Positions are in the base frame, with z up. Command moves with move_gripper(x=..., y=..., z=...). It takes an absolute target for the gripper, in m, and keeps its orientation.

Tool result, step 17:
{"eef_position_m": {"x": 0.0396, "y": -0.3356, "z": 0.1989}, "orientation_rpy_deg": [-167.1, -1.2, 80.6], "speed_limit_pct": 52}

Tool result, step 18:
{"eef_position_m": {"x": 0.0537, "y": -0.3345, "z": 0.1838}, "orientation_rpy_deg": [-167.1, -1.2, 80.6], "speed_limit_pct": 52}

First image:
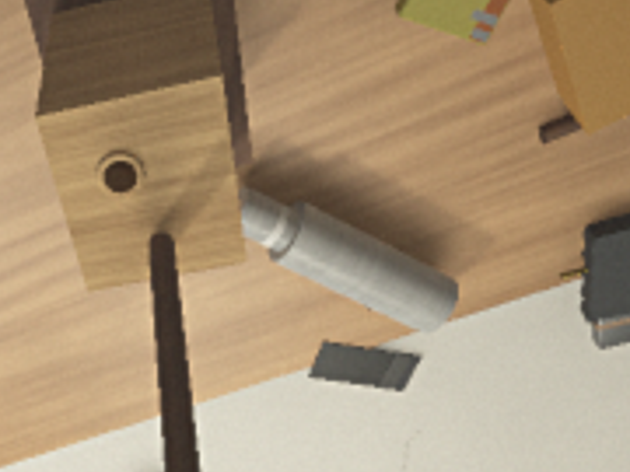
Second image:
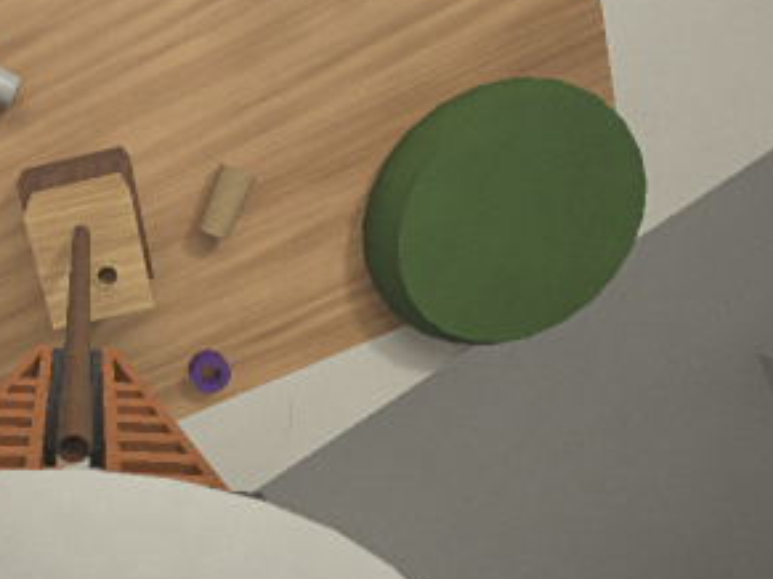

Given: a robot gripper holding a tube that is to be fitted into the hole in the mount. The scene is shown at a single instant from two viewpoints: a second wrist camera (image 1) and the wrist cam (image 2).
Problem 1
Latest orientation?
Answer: [-167.1, -1.2, 80.6]

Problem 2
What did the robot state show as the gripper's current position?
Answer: {"x": 0.0537, "y": -0.3345, "z": 0.1838}

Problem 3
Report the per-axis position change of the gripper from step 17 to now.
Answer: {"x": 0.0141, "y": 0.0011, "z": -0.0151}

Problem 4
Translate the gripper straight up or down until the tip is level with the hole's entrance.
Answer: move_gripper(x=0.0537, y=-0.3345, z=0.1835)
